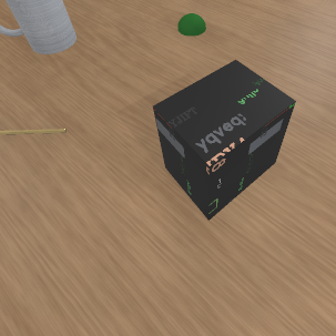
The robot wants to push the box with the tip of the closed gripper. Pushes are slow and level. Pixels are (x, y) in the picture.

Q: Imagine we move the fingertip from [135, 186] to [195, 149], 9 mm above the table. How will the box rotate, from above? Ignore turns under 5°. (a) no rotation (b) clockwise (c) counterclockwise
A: b
